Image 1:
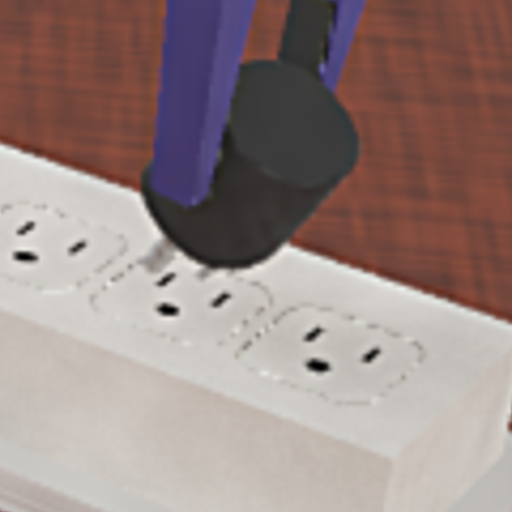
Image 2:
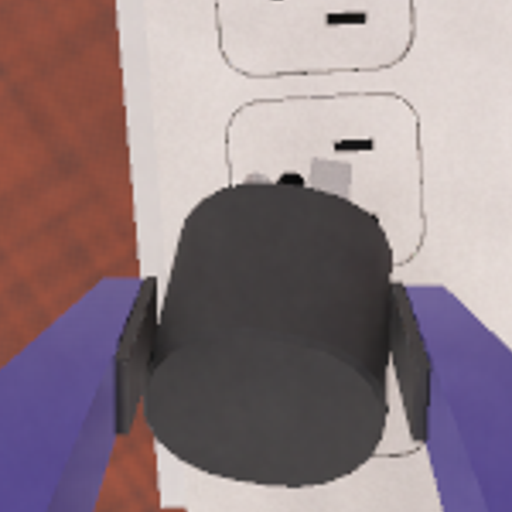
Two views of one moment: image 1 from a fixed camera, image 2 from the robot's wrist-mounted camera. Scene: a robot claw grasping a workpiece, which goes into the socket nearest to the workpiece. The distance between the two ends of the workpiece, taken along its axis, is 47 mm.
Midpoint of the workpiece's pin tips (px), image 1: x=169, y=258
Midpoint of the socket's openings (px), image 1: x=181, y=299
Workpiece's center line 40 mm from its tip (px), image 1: x=269, y=141
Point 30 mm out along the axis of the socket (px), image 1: x=200, y=171
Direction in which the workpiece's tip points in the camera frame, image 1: [-0.31, 0.55, 0.78]
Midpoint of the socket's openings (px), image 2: x=325, y=184
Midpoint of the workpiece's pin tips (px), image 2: x=294, y=188
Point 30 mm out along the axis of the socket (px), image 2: x=326, y=220
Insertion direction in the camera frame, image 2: [0.05, -0.17, 0.98]
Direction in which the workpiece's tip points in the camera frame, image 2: [0.11, -0.62, 0.78]
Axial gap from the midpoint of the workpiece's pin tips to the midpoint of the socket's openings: 11 mm
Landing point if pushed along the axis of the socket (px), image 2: x=295, y=176
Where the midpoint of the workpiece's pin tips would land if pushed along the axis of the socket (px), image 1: x=162, y=305

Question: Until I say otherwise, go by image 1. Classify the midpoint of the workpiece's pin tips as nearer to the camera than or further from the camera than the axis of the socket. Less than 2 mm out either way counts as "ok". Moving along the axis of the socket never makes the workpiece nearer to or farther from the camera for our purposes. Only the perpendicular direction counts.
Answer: Nearer

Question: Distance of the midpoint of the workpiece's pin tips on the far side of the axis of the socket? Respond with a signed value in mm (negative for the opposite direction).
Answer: -4

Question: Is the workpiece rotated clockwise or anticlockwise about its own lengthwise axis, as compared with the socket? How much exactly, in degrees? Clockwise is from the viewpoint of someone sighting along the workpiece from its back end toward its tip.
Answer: Clockwise, 13°

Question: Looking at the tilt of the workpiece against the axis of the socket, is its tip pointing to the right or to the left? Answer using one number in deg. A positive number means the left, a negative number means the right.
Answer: 23

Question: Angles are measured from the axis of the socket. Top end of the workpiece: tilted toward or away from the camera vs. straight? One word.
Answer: toward

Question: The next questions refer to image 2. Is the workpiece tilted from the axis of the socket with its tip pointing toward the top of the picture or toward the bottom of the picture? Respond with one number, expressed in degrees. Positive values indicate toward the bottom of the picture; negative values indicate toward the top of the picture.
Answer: -29

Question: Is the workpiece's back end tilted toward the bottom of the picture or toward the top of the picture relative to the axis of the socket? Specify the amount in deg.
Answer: Down, 29°
